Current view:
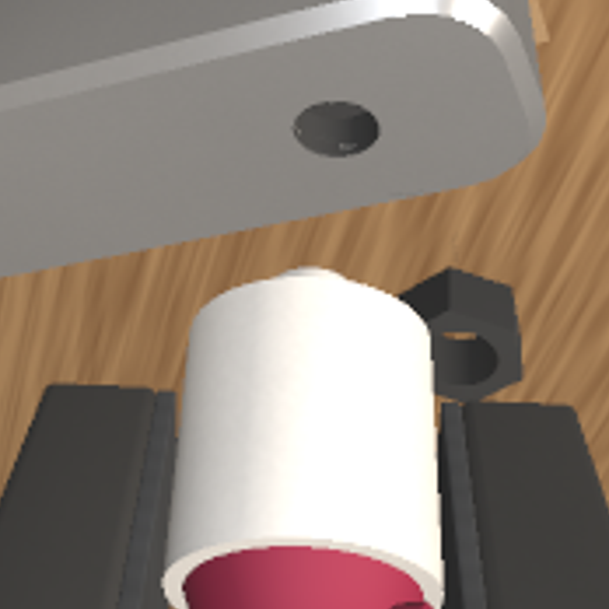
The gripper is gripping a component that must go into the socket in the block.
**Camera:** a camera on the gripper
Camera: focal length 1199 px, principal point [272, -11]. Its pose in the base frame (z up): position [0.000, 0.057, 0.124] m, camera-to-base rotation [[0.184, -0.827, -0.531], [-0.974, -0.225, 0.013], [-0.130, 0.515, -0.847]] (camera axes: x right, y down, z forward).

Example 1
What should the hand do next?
Shift the component 2.1 mm right and 3.8 mm away from the camera. Then guide it straight in.
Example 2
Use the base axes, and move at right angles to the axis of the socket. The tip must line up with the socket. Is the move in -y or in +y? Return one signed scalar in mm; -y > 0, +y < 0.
2.7
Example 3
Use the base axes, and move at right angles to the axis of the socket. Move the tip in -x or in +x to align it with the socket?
-x
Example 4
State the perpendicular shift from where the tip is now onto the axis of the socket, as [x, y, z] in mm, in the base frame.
[-3.2, -2.7, -1.0]
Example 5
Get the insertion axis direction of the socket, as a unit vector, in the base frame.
[0.19, 0.12, -0.97]
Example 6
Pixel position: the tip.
[311, 290]
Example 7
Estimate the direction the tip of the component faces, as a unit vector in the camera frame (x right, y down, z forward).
[0.05, -0.69, 0.72]
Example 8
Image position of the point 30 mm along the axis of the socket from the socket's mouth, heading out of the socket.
[333, 395]
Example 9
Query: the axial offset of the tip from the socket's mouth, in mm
22.0 mm
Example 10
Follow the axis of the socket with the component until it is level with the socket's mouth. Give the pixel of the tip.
[316, 105]
